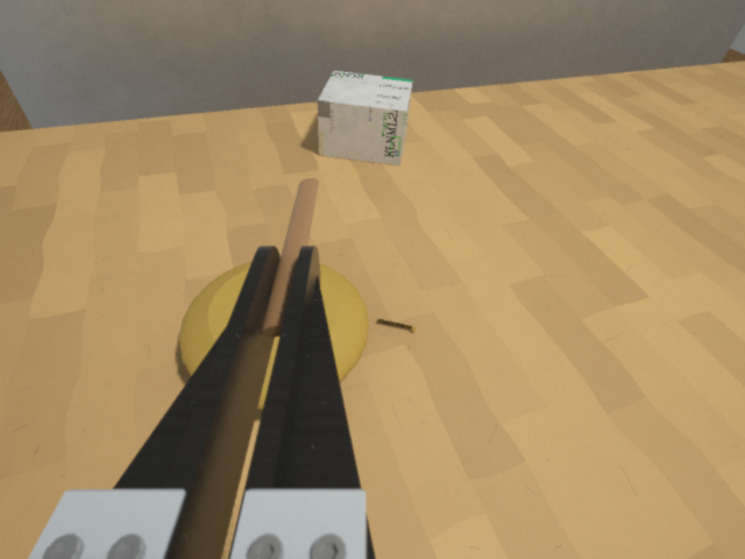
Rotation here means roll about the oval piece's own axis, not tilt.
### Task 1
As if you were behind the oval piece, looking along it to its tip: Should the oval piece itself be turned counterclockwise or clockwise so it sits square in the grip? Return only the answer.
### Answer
clockwise

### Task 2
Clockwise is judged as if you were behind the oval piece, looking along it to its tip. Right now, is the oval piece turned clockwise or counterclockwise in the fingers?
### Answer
counterclockwise

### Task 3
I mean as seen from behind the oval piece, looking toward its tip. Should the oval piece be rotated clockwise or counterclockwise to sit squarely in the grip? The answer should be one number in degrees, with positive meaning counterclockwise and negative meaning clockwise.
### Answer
-14
